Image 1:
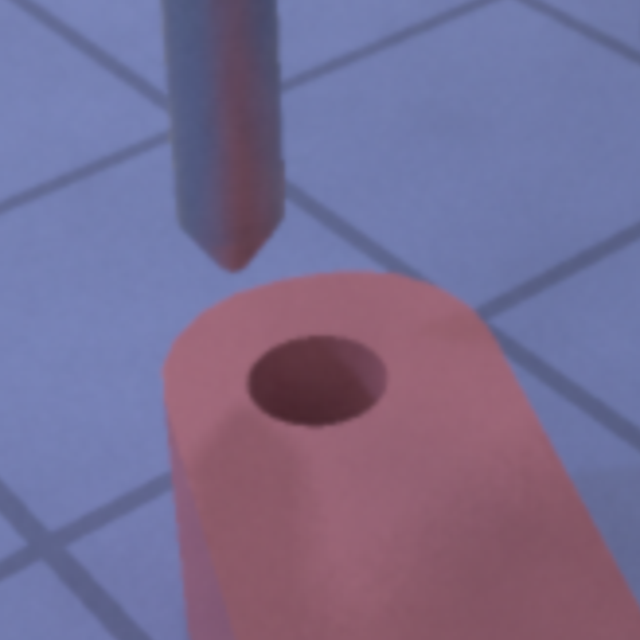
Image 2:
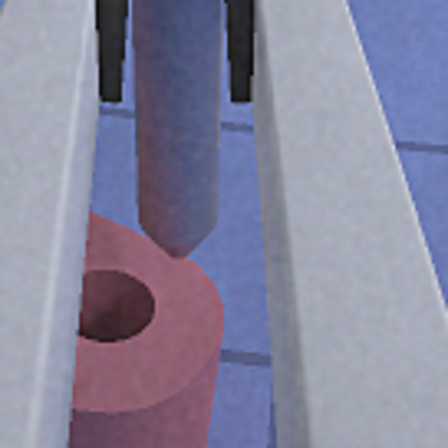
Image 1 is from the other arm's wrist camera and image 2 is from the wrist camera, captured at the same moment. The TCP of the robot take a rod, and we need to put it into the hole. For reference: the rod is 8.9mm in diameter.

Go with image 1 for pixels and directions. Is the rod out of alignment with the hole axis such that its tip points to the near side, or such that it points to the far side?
Far side
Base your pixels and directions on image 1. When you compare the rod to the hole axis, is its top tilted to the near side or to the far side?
Near side
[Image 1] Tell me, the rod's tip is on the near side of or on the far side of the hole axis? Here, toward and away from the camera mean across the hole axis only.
Far side
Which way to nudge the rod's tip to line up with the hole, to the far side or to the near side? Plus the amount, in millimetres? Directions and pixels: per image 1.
5.2 mm to the near side
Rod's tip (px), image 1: (233, 262)
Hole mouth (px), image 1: (317, 379)
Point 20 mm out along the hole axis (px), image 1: (304, 173)
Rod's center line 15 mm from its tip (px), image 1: (225, 113)
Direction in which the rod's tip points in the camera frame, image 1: [0.02, 0.86, 0.50]
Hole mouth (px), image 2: (106, 304)
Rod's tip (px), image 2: (178, 251)
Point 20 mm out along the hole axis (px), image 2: (110, 182)
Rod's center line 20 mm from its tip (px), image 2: (177, 114)
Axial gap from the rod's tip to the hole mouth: 8.5 mm
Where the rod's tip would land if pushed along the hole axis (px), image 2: (173, 300)
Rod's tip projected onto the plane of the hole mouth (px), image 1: (240, 346)
